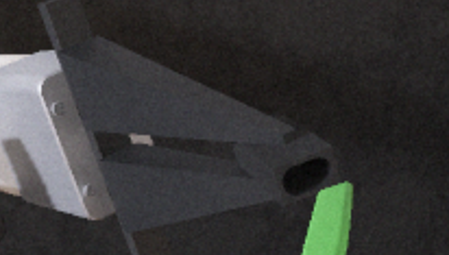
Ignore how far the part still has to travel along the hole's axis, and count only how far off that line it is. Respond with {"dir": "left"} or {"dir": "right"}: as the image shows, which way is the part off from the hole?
{"dir": "right"}
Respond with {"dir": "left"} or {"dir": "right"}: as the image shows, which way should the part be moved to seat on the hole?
{"dir": "left"}
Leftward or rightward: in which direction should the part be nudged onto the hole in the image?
Leftward
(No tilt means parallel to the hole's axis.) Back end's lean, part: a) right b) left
b
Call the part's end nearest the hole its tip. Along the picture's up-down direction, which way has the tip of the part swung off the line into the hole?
Downward
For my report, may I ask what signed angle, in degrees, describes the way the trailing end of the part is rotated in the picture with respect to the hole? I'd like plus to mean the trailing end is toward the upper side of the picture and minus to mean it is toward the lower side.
+3°
